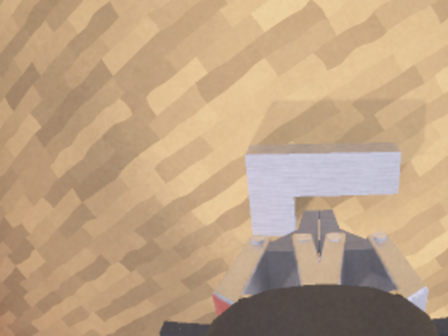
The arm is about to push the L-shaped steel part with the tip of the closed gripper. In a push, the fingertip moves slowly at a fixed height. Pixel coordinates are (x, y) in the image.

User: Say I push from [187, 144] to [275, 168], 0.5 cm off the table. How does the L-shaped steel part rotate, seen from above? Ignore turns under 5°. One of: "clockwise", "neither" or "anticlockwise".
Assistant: neither
